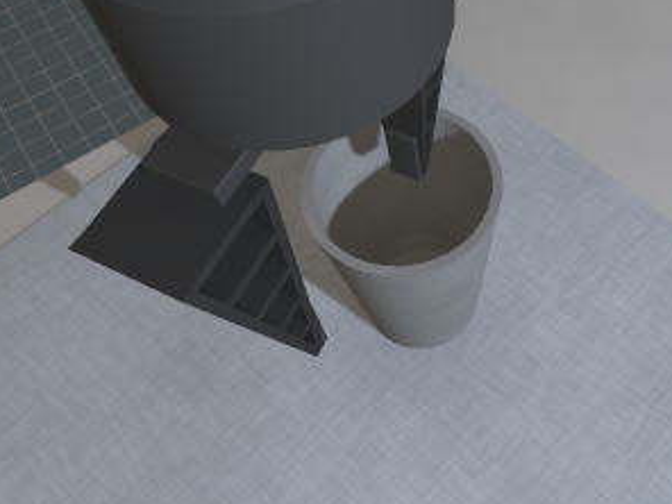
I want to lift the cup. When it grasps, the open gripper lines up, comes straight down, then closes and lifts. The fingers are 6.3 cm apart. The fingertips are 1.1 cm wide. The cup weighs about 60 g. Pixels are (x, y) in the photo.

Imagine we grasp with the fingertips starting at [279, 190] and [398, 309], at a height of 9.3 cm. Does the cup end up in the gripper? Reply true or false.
false
